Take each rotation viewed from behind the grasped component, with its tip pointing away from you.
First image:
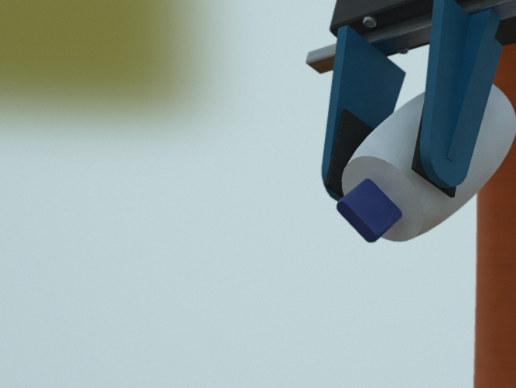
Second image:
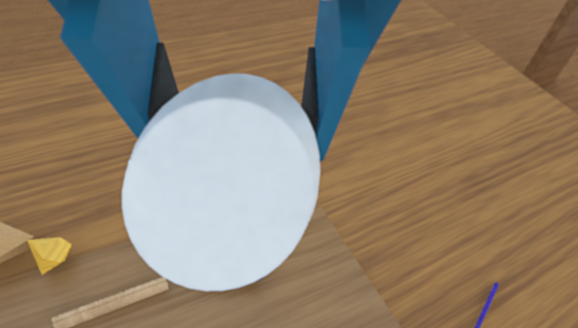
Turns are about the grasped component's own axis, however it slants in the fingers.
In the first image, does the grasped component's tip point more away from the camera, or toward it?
toward
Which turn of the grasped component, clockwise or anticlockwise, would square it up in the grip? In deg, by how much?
anticlockwise, 28 degrees
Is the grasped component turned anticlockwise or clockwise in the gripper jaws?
clockwise
